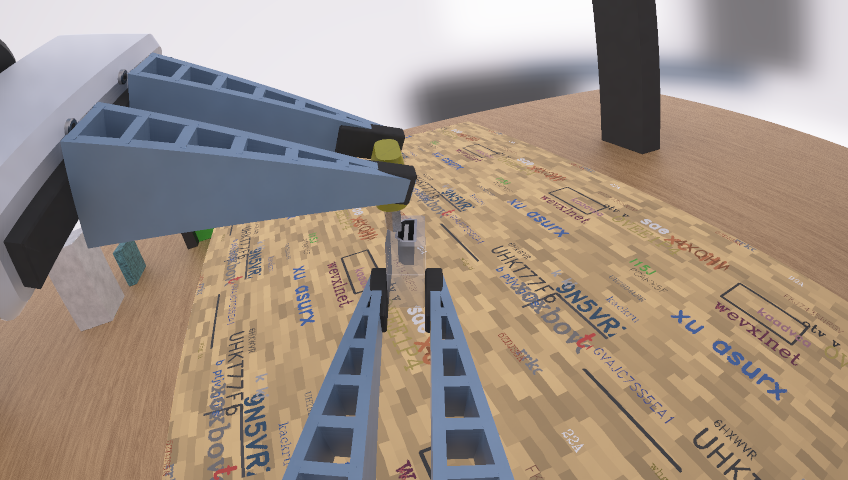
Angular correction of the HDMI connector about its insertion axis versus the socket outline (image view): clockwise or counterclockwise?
clockwise

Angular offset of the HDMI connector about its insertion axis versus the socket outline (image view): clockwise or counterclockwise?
counterclockwise

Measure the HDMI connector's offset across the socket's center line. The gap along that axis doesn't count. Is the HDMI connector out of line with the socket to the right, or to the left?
left

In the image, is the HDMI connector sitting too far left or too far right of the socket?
Left

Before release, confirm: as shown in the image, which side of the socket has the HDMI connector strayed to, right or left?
Left

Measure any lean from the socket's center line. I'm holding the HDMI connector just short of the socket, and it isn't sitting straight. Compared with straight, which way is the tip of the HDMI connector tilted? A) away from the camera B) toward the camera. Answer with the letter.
A
